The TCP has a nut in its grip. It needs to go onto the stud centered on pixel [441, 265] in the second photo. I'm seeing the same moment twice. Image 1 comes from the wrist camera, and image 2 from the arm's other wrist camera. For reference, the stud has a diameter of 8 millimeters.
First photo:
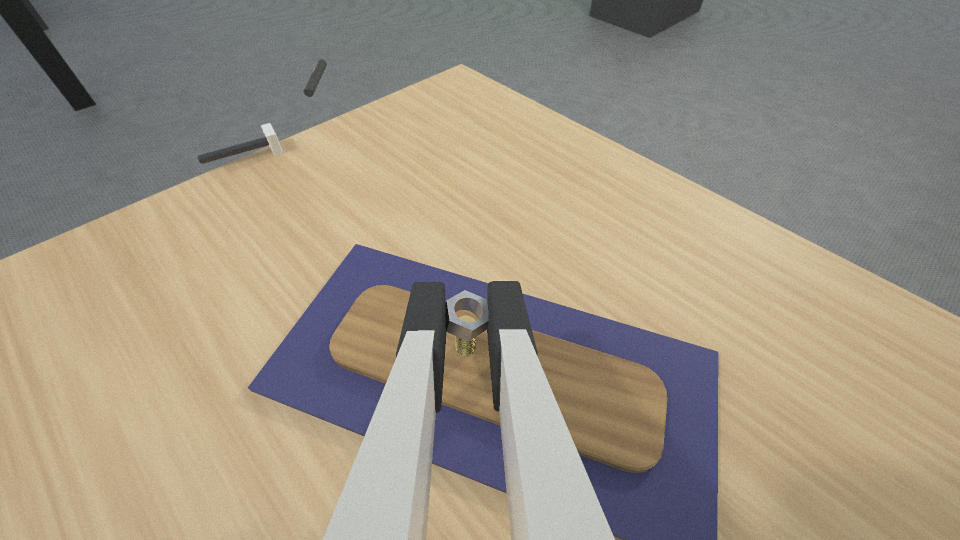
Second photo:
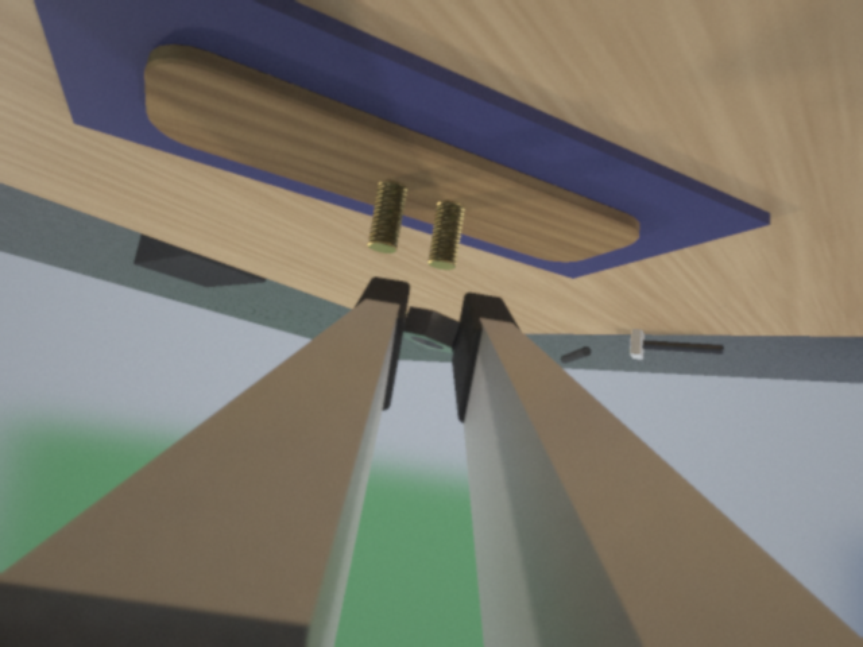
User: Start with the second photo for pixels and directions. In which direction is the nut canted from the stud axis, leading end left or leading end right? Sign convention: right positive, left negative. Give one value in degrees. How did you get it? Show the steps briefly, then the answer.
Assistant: Leading end at (436, 317)
10 mm back along its center line: (422, 355)
If it were straight, that would be at (429, 356)
The difference has a component of 7.6 px left
At about 4.11 px/mm, that's 7.6 / 4.11 = 1.8 mm
Its tail end leans asin(1.8 / 10) = 10° that way, so its leading end points right
=> 10
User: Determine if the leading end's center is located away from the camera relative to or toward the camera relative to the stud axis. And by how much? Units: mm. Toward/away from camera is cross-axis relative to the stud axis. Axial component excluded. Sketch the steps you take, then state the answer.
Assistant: The second photo: leading end at (436, 317), stud at (441, 265)
The first photo: leading end at (464, 321), stud at (465, 324)
Let g be the gap along the axis, d the offset away from the second photo's camera, and s the offset to the right in the second photo
s ≈ 0.6 mm
In the second photo it looks 12.6 mm out along the axis: 0.96 g + 0.29 d = 12.6
In the first photo it looks 0.8 mm out along the axis: 0.53 g + 0.85 d - 0.03 s = 0.8
Solving: g = 15.8 mm, d = -8.9 mm
=> Toward, 8.9 mm
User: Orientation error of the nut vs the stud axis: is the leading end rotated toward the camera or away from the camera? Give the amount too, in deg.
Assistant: Away, 1°
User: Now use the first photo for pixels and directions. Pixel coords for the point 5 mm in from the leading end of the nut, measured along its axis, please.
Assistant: (467, 312)
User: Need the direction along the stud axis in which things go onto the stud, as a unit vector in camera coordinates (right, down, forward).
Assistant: [-0.02, 0.63, 0.77]
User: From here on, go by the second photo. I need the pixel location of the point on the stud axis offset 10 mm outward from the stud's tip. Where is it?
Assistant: (436, 301)
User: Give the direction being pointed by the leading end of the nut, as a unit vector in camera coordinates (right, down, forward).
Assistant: [0.33, -0.92, 0.19]
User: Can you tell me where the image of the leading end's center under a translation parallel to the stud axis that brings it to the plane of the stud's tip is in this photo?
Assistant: (445, 255)
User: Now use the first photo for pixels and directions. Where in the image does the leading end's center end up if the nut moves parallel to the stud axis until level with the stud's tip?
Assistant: (465, 346)
